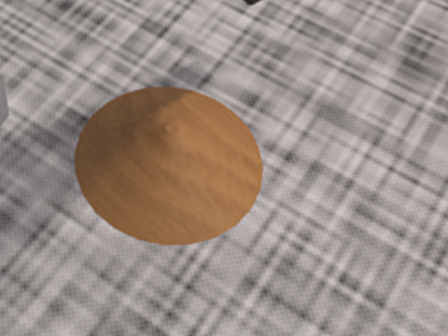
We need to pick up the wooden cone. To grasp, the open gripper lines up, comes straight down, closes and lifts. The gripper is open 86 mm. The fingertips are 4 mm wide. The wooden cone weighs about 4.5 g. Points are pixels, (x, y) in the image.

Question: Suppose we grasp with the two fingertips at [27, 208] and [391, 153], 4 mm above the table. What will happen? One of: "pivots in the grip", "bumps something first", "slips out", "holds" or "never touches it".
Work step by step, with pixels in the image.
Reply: Way in: clear.
The fingers overlap it by 6 mm from their tips.
They meet a corner or a slope.
That's too steep for friction to hold.
Answer: slips out
